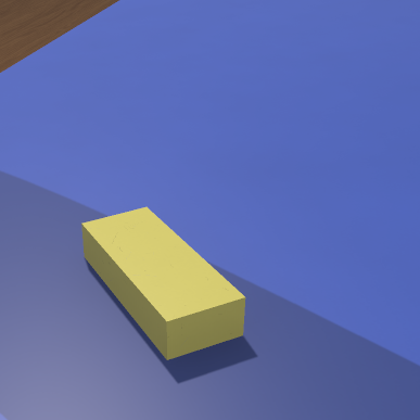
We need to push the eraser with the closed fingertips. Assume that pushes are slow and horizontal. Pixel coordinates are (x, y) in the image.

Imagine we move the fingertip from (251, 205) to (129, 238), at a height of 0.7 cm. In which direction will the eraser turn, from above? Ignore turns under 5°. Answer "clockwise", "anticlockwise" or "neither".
anticlockwise
